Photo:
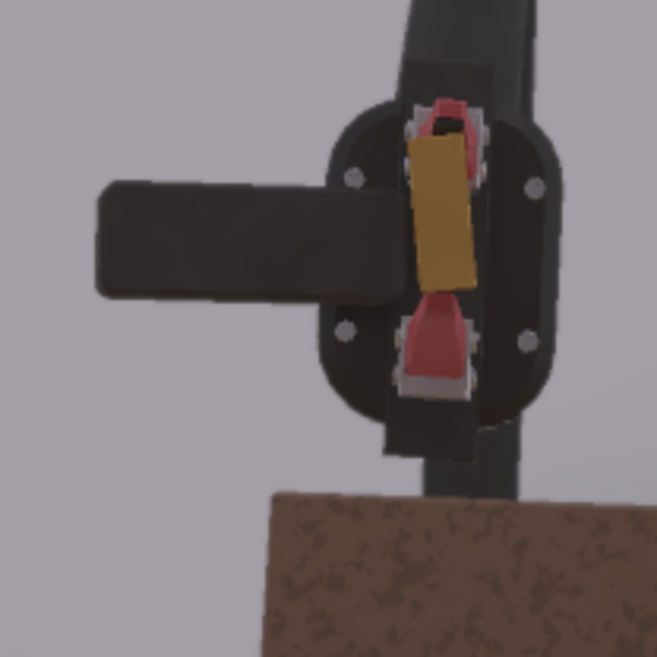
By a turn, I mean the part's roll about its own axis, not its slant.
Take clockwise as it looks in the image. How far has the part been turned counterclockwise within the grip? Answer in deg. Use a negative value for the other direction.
7.9

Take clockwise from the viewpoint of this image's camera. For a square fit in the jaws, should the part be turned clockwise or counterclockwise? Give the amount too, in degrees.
Clockwise, 7.9 degrees

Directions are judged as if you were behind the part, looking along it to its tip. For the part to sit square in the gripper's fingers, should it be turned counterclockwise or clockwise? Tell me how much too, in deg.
Counterclockwise, 7.9 degrees

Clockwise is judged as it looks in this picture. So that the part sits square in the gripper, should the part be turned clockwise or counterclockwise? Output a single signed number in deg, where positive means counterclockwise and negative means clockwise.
-7.9
